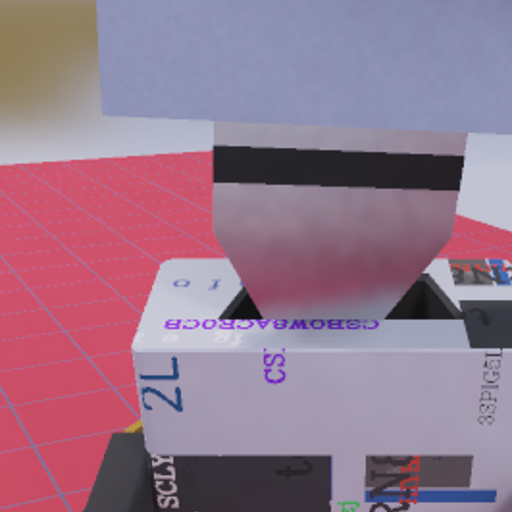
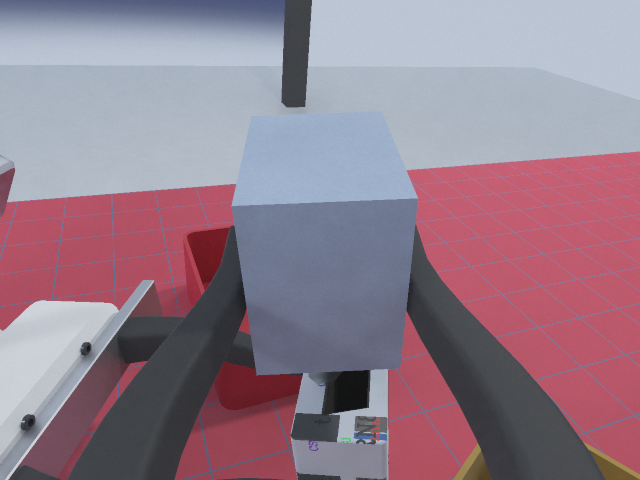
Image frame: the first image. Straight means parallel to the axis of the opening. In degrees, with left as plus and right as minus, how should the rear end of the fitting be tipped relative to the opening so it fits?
+5°
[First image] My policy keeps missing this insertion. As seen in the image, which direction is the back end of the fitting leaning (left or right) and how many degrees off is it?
Right, 5 degrees
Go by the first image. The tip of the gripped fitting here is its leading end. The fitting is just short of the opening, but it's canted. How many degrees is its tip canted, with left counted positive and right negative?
+5°
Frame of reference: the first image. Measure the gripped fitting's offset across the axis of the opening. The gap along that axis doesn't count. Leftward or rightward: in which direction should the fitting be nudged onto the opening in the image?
Rightward
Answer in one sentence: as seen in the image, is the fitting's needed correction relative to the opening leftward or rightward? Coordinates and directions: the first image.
Its needed correction is rightward.
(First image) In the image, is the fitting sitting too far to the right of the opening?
No
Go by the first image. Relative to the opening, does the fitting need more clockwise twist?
Yes.
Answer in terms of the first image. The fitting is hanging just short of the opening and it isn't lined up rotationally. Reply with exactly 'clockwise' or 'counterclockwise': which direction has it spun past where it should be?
counterclockwise
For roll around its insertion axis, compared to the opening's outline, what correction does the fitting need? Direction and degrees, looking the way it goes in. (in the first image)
Clockwise 9°
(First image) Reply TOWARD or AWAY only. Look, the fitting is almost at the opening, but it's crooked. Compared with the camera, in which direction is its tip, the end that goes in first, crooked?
TOWARD
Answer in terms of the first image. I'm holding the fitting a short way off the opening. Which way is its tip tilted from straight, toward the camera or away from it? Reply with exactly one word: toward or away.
toward
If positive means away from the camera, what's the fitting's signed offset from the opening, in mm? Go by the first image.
-7.3 mm
